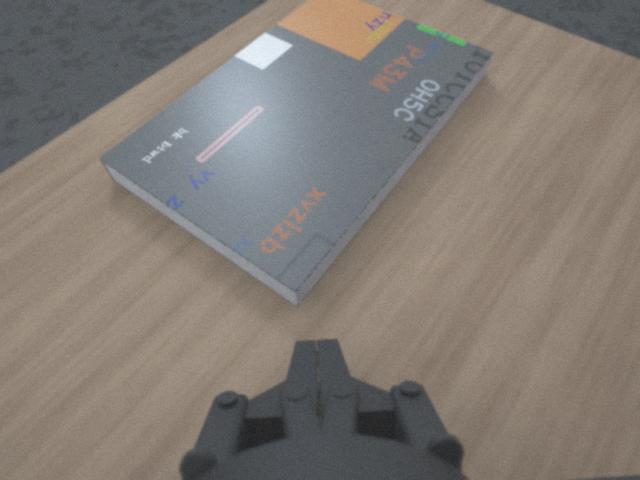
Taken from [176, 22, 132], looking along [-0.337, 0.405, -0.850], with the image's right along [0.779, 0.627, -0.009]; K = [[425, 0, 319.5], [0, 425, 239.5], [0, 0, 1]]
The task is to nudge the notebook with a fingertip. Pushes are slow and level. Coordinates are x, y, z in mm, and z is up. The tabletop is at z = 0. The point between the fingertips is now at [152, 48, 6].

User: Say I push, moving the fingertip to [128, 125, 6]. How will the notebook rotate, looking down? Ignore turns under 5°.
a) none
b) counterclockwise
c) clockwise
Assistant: a
